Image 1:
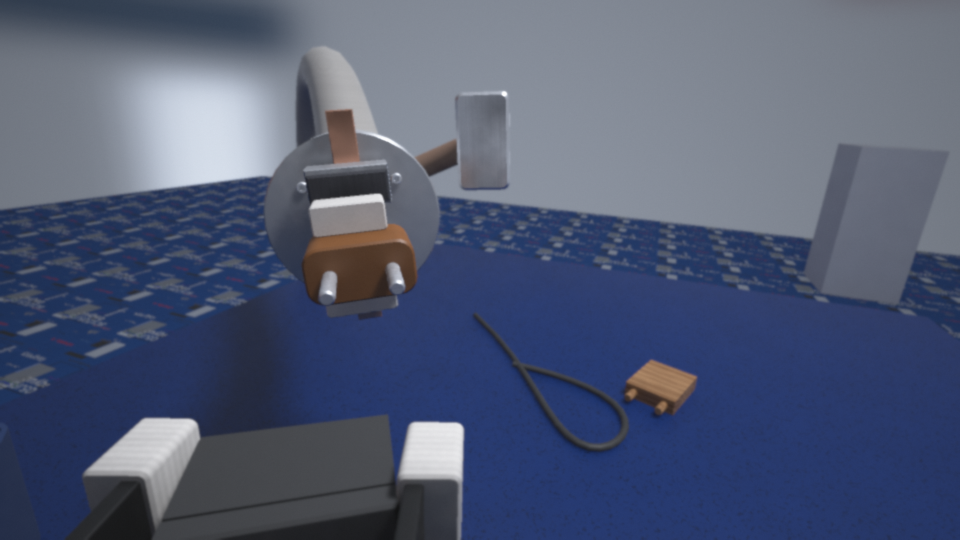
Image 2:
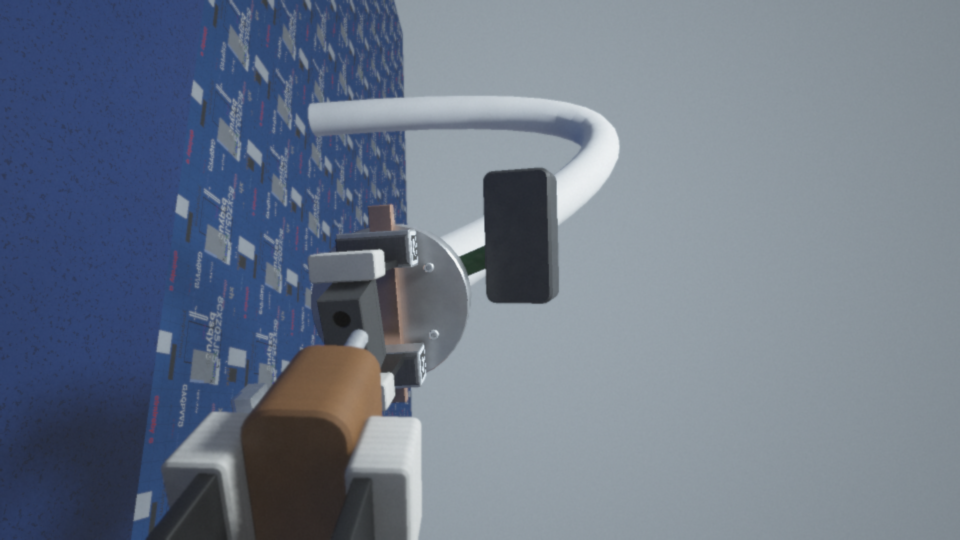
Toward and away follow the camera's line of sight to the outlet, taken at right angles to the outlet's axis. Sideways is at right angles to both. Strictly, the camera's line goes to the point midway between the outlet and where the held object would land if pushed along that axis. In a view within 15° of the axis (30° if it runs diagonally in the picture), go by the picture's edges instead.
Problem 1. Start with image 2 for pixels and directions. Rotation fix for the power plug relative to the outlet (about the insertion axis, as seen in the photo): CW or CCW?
CCW
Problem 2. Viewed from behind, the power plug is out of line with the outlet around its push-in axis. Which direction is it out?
Clockwise
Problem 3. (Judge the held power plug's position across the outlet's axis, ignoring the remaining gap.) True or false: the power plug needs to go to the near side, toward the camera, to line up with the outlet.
False
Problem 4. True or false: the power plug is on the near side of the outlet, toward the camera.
True
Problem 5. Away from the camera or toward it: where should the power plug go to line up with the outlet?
Away from it
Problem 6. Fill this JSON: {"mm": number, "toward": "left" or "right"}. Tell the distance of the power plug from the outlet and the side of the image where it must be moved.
{"mm": 7.7, "toward": "left"}
